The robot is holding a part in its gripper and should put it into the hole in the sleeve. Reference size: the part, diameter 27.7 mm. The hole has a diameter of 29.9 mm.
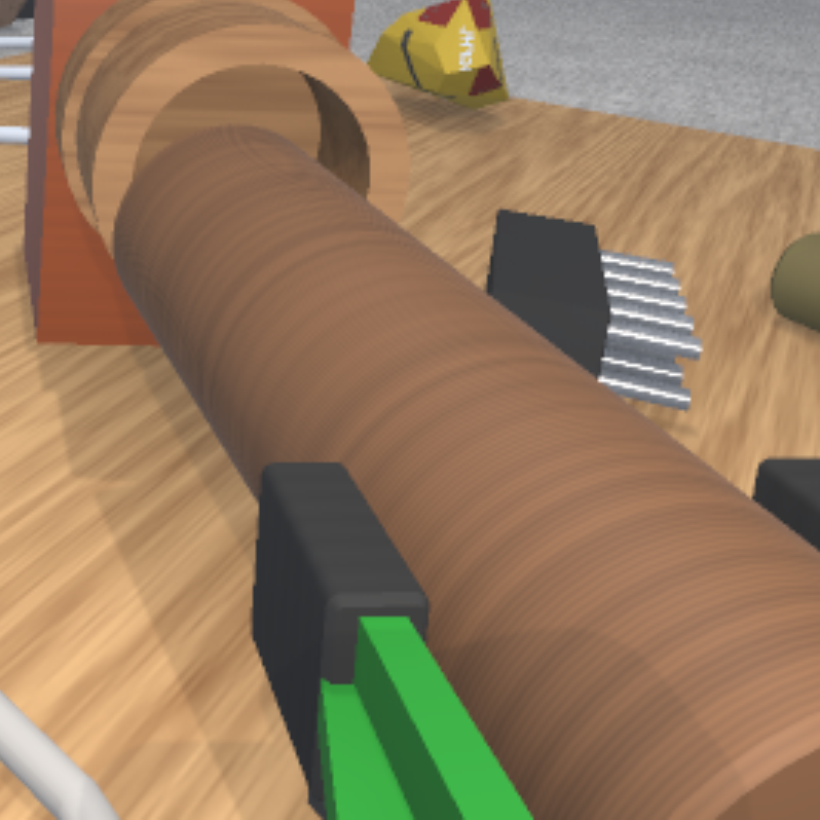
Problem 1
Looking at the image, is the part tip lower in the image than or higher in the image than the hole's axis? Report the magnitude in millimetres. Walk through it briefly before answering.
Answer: Leading end at [220, 230], hole at [251, 181]
Gap along the axis ≈ 2.5 mm
Pushed straight in, it lands at [215, 222]
Its miss has a component of 41.0 px toward the bottom of the picture
Scale that way ≈ 7.61 px/mm
Offset = 41.0 / 7.61 = 5.4 mm
So: 5.4 mm lower

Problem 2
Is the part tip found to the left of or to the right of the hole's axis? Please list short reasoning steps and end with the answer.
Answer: Leading end at [220, 230], hole at [251, 181]
Gap along the axis ≈ 2.5 mm
Pushed straight in, it lands at [215, 222]
Its miss has a component of 33.7 px to the left
Scale that way ≈ 7.95 px/mm
Offset = 33.7 / 7.95 = 4.2 mm
So: left

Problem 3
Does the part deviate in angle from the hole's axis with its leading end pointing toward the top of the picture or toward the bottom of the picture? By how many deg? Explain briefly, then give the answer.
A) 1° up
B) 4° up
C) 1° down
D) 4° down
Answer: Leading end at [220, 230]
50 mm back along its center line: [469, 506]
If it were straight, that would be at [378, 470]
The difference has a component of 44.3 px toward the bottom of the picture
At about 11.6 px/mm, that's 44.3 / 11.6 = 3.8 mm
Its rear end leans asin(3.8 / 50) = 4° that way, so its leading end points toward the top of the picture
So: B

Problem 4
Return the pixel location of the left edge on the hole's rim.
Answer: [132, 182]

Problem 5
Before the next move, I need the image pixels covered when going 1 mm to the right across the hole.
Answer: 8.0

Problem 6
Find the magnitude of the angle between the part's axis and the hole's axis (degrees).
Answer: 10
